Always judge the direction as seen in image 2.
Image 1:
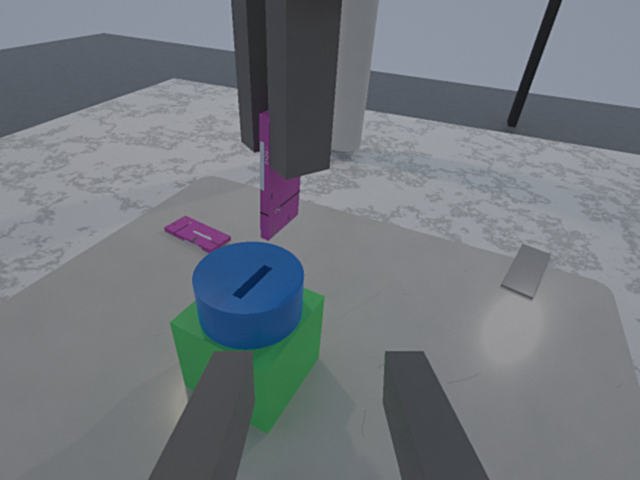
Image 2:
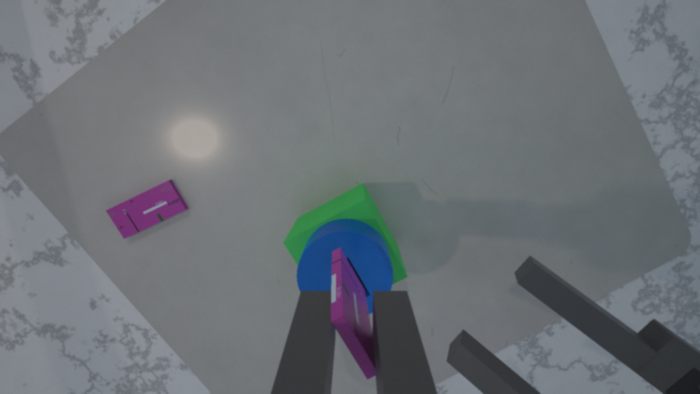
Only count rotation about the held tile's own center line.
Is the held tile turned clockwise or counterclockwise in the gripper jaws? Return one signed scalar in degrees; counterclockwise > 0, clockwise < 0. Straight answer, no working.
28
